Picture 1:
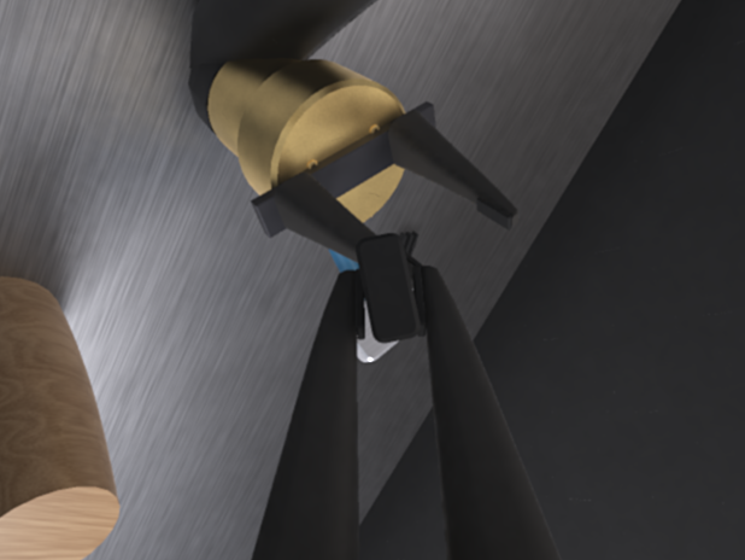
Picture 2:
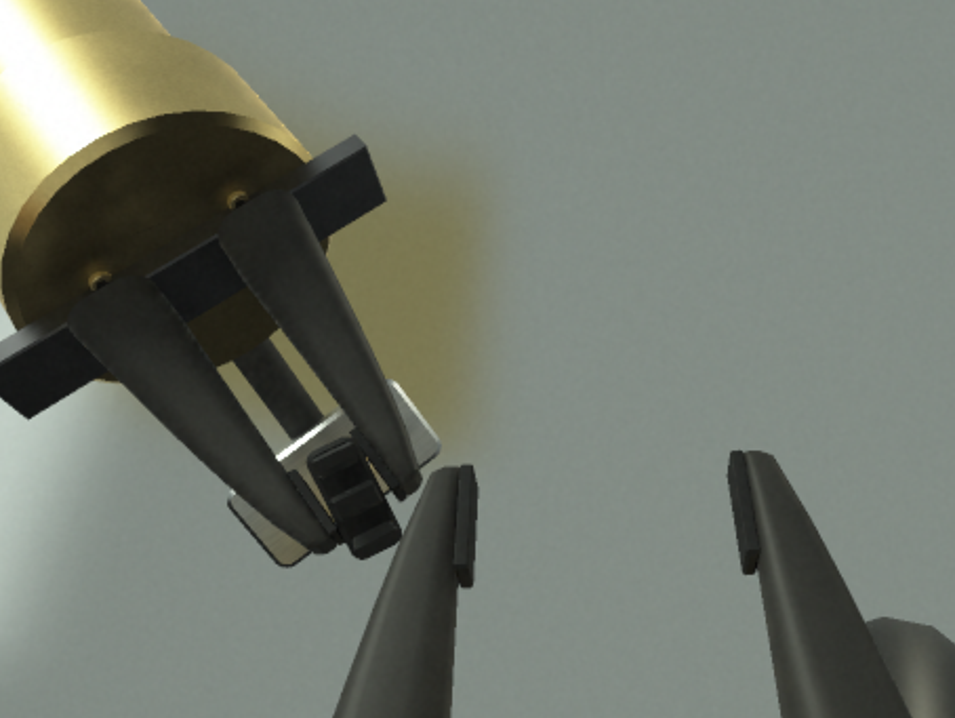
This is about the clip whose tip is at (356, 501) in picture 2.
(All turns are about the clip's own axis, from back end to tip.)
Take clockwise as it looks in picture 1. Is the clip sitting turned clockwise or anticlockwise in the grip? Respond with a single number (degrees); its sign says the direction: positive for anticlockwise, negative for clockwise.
9
